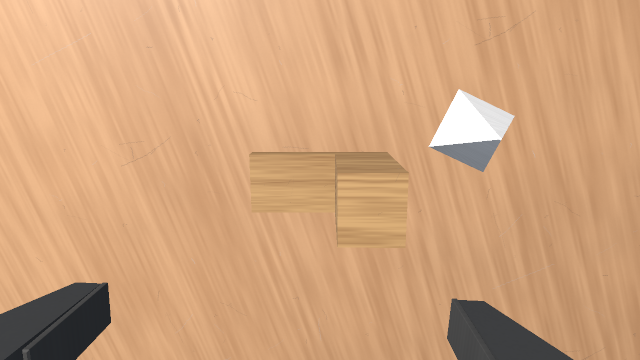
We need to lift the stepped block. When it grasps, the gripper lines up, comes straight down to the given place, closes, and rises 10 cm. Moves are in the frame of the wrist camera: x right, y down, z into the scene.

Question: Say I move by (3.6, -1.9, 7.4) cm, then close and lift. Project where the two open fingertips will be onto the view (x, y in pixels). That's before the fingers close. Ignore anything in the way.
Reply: (279, 208) and (474, 216)

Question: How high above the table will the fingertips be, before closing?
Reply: 7.2 cm

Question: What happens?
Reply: The fingers miss it, and close on air.

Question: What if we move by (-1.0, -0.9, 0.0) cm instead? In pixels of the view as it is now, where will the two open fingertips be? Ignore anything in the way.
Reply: (71, 266) and (409, 281)

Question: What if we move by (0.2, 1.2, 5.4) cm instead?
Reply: (189, 291) and (409, 301)
